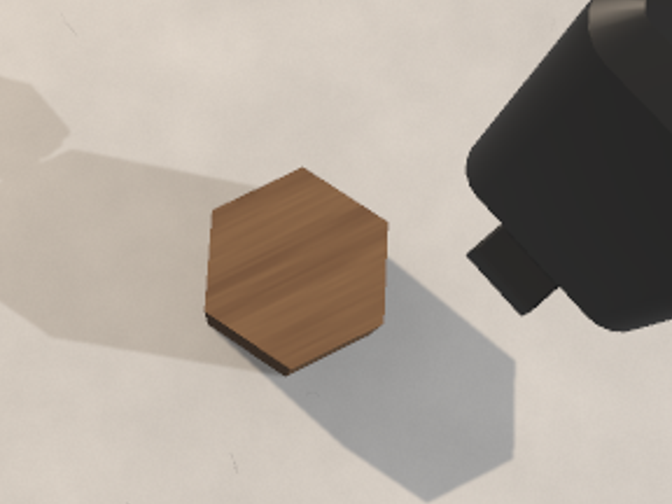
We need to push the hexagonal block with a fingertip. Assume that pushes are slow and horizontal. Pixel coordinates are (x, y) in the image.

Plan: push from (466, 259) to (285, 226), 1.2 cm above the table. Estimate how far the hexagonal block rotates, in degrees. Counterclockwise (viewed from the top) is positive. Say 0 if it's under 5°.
48
